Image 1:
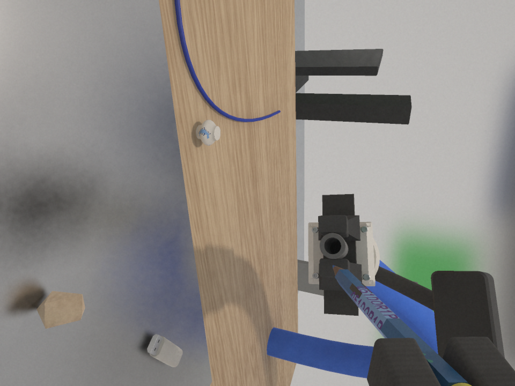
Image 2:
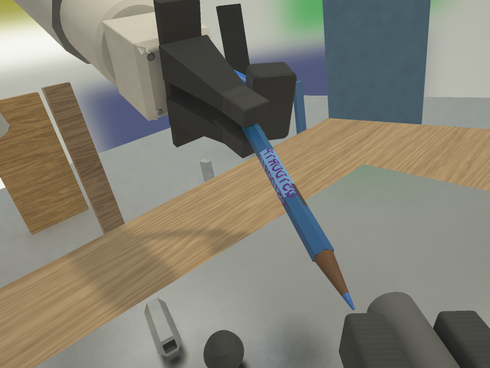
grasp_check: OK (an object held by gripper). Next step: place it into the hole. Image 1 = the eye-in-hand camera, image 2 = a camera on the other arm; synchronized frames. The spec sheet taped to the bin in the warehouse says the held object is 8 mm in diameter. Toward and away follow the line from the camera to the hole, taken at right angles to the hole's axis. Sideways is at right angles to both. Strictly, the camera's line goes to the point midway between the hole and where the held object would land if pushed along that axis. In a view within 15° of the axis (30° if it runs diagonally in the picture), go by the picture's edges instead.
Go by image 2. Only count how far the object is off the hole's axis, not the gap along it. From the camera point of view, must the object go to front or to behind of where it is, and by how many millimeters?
To behind, 5.1 mm
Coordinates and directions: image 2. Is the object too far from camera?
No
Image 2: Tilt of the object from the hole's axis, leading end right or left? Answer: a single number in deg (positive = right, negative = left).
4
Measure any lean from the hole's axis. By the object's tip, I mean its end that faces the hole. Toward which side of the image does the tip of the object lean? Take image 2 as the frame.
Right
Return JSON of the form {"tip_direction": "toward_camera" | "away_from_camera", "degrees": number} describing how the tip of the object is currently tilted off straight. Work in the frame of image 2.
{"tip_direction": "away_from_camera", "degrees": 23}
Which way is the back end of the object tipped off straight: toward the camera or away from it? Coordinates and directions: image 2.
The back end is tipped toward the camera.
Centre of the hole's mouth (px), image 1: (332,245)
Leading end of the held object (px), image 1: (333,265)
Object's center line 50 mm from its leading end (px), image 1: (367,302)
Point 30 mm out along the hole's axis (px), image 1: (327,242)
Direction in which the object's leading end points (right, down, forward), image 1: [-0.03, -0.05, 1.00]
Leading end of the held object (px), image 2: (353,309)
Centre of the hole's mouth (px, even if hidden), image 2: (389,308)
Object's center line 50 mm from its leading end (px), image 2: (286,189)
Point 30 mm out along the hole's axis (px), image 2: (351,244)
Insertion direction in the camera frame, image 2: [0.06, 0.44, -0.90]
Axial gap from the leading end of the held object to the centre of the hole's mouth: 0.3 mm
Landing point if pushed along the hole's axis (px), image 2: (354,310)
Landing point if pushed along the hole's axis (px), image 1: (333,265)
